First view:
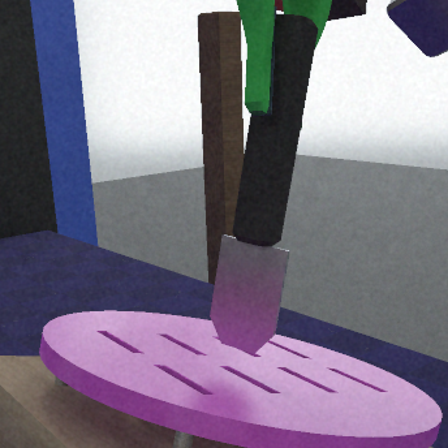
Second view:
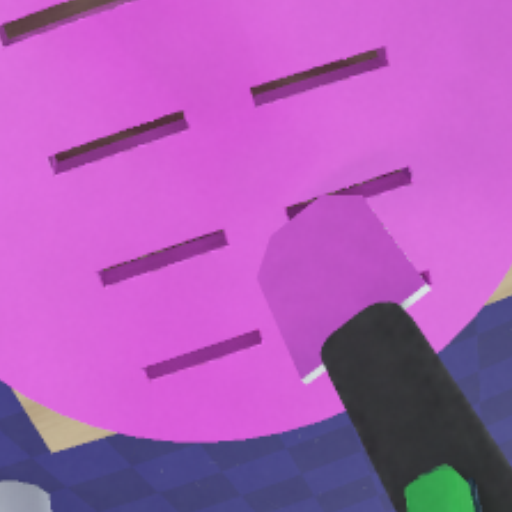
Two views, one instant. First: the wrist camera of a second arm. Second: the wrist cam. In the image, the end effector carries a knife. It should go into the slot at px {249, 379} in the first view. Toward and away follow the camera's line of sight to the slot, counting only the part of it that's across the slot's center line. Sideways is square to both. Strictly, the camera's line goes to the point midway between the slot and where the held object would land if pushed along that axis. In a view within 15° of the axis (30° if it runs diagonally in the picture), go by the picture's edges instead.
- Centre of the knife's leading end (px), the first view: [237, 348]
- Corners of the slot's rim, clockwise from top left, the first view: [220, 366], [229, 366], [280, 393], [271, 393]
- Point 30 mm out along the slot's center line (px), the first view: [269, 286]
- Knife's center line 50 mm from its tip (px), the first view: [263, 195]
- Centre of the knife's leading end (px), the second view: [297, 216]
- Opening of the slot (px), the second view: [350, 195]
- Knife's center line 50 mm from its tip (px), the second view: [404, 403]
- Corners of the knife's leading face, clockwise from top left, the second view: [270, 236], [322, 194], [324, 197], [272, 238]
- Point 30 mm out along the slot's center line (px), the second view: [403, 271]
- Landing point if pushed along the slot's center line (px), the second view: [289, 201]
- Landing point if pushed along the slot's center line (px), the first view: [233, 367]
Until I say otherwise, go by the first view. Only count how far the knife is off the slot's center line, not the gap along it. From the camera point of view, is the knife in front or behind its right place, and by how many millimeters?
Behind, 10.9 mm
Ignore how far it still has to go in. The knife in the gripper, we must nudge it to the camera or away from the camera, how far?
To the camera, 10.9 mm.
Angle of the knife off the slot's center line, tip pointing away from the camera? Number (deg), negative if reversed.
6
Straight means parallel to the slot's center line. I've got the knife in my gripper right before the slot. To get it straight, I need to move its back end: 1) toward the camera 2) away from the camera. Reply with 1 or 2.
2
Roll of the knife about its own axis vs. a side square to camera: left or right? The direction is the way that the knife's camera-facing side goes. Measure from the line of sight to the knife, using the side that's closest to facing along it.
Left
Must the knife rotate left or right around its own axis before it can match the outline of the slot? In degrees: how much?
Left, 23°
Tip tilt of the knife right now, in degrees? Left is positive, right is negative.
-3°
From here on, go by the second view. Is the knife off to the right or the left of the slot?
It's off to the left.
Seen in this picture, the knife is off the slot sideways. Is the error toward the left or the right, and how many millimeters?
Toward the left, 10.8 mm
